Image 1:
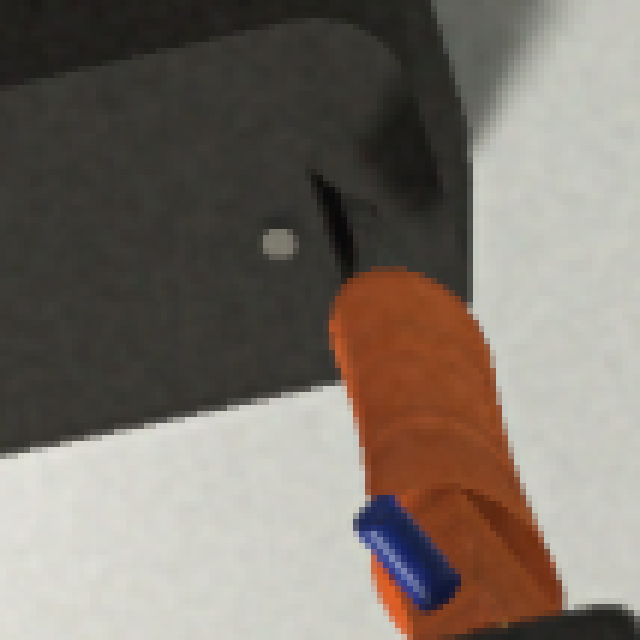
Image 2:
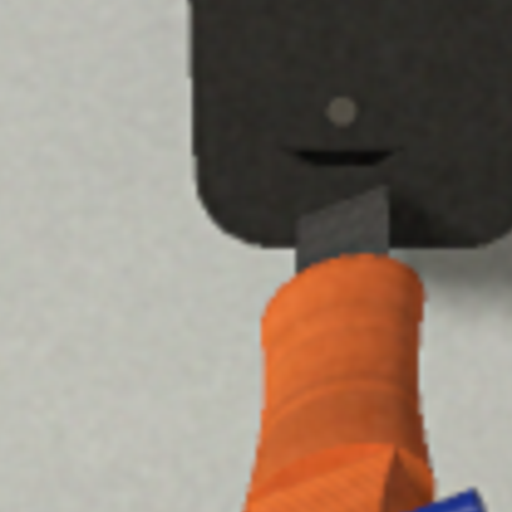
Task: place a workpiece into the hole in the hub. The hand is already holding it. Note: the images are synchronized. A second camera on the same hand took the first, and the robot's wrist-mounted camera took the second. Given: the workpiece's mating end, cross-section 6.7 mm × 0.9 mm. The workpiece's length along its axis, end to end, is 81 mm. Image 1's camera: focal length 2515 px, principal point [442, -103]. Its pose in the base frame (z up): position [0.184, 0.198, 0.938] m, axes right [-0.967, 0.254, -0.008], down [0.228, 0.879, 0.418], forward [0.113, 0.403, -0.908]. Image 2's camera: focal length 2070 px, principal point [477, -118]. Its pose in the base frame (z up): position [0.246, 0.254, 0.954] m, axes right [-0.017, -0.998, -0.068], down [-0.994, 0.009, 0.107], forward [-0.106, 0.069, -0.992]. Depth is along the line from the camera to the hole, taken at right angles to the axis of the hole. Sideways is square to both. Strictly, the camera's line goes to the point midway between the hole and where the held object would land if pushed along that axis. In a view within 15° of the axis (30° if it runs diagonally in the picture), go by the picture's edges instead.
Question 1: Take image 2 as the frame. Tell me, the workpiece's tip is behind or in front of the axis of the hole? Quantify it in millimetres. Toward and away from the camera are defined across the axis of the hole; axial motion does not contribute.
Behind, 2.4 mm
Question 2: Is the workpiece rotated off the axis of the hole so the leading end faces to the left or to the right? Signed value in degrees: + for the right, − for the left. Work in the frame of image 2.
-10
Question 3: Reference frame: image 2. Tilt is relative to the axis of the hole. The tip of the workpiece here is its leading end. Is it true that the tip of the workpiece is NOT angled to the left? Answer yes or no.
no
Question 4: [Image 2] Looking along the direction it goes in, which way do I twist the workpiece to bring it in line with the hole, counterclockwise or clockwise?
Twist it 21° clockwise.
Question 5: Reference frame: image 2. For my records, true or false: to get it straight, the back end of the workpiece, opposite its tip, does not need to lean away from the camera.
True
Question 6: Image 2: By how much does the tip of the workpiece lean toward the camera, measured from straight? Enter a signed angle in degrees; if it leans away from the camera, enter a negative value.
5°
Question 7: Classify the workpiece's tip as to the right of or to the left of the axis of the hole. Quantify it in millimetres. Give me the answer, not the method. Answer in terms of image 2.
Right, 1.6 mm
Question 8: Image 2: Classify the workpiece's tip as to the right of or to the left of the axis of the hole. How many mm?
Right, 1.6 mm
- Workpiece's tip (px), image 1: [383, 229]
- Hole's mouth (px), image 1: [339, 226]
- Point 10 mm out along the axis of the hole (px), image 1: [330, 323]
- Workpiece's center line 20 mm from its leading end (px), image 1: [421, 388]
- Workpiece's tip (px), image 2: [345, 206]
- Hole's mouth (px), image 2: [343, 160]
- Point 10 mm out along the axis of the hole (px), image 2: [323, 196]
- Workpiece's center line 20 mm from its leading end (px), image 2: [341, 342]
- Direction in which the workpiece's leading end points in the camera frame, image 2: [-0.05, -0.26, 0.96]
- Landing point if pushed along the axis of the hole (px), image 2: [348, 199]
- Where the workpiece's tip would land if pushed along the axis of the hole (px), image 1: [384, 211]
